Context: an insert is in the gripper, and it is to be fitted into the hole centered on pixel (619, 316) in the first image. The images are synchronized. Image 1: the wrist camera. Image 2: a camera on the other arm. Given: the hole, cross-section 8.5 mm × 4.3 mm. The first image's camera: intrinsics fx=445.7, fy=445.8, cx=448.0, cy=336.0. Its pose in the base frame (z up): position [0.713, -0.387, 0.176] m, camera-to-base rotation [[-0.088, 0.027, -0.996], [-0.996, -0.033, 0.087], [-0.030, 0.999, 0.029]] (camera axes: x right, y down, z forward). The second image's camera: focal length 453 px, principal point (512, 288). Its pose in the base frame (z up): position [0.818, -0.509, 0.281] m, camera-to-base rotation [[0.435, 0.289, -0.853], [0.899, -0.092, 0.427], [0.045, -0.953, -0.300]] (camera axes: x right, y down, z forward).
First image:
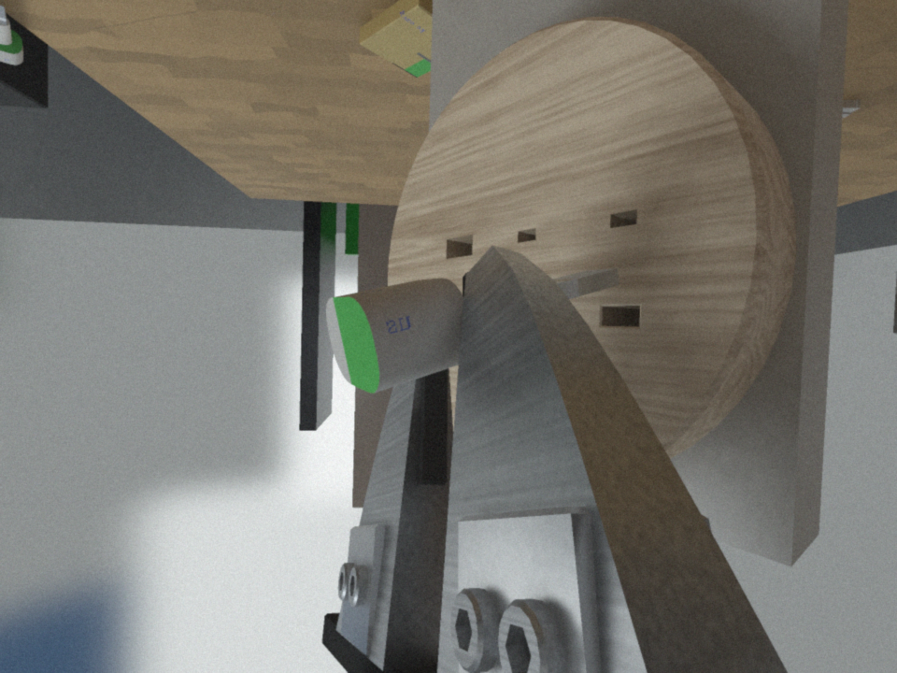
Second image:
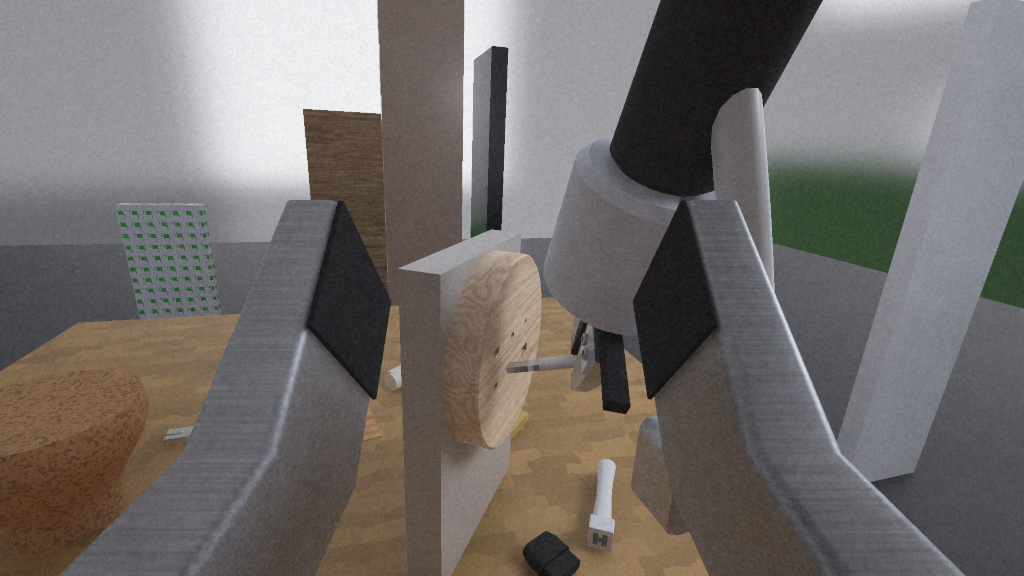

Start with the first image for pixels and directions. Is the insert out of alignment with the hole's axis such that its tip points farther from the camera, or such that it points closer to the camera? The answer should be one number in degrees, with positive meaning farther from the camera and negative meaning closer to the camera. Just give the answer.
-6
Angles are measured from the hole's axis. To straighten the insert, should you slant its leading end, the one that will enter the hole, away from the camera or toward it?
away
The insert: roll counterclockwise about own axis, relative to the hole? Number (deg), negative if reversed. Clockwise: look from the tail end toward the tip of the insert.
0
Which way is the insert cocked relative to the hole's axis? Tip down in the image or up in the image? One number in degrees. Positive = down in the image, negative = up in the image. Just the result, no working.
-15
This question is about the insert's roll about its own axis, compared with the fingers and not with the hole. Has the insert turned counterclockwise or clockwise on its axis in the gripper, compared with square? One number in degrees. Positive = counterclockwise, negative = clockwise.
-27
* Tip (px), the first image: (603, 277)
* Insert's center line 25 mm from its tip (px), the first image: (509, 301)
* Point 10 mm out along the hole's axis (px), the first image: (592, 314)
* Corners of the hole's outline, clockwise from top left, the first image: (601, 306), (639, 305), (638, 326), (600, 325)
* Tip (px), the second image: (507, 367)
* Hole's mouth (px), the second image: (496, 352)
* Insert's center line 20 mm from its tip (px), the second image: (544, 364)
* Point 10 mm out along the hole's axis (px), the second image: (514, 356)
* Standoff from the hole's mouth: 6.8 mm
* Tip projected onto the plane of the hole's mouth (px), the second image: (496, 365)
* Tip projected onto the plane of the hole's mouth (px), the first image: (621, 280)
